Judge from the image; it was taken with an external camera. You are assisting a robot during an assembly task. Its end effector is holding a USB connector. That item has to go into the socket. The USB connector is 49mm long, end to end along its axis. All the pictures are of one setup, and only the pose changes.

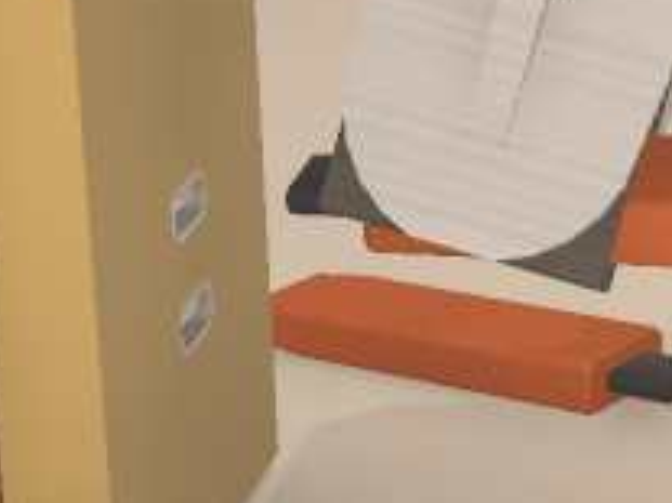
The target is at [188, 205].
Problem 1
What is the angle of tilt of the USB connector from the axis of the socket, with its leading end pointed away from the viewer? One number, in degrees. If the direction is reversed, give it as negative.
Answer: 5

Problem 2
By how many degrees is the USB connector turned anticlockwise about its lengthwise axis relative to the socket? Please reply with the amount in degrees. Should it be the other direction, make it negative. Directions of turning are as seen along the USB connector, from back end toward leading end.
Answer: 8

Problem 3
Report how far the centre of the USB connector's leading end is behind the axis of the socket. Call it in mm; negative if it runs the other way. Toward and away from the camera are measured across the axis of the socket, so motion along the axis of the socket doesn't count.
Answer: 0.7
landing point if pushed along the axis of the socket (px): [191, 182]

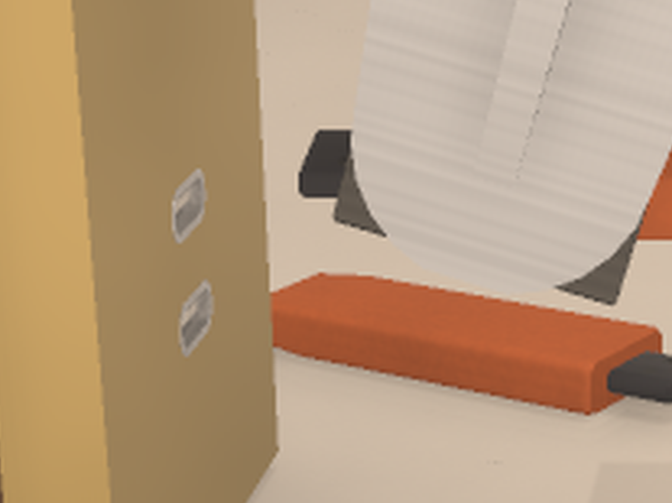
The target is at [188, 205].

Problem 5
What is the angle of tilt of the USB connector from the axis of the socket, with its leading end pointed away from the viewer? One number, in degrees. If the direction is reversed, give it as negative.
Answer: 0

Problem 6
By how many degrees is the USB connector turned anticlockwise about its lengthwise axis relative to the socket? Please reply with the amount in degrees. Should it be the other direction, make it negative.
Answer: 13

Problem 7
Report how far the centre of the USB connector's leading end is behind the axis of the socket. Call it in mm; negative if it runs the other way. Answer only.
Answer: -4.1
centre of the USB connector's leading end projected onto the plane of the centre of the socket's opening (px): [175, 162]

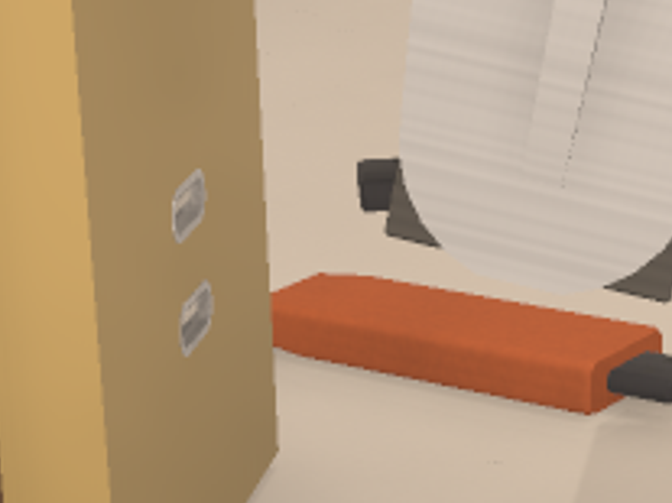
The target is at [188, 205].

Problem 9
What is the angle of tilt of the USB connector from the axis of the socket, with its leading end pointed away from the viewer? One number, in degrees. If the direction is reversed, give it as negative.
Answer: -13

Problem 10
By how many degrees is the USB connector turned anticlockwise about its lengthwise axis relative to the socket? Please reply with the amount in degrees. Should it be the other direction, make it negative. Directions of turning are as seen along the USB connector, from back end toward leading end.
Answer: 0

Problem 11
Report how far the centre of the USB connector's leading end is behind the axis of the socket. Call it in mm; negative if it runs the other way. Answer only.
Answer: -4.2
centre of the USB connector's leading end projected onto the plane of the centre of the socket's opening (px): [174, 183]

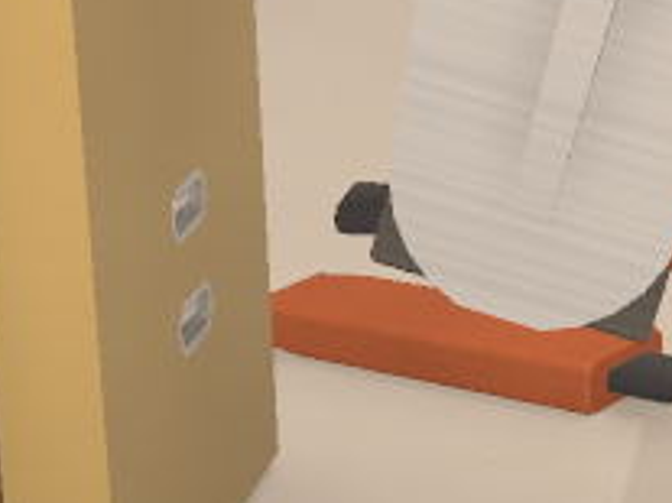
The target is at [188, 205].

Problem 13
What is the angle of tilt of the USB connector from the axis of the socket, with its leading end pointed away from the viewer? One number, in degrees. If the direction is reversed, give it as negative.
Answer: 0

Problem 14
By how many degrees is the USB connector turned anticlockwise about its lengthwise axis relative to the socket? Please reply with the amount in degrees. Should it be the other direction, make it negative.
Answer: 0

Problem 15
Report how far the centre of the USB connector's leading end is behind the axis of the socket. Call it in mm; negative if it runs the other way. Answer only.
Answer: 0.0
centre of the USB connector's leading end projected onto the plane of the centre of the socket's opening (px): [188, 205]
